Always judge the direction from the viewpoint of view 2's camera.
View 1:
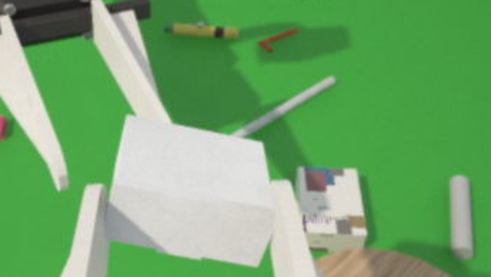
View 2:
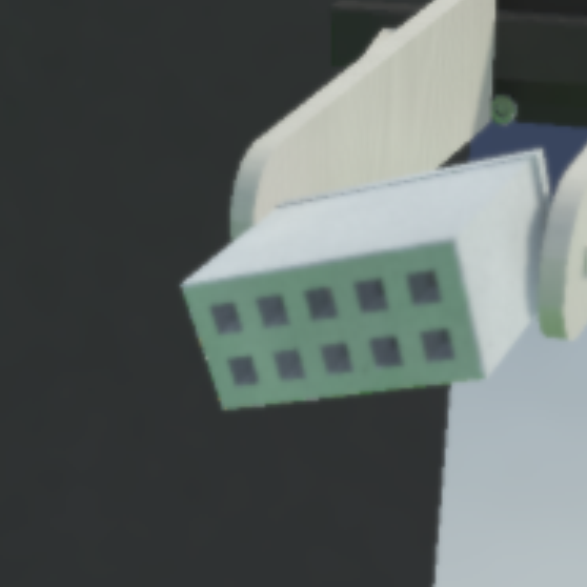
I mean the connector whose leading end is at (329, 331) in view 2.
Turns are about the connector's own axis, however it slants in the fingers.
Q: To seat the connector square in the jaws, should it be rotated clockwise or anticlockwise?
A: Clockwise
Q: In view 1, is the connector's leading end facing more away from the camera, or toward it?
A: Away
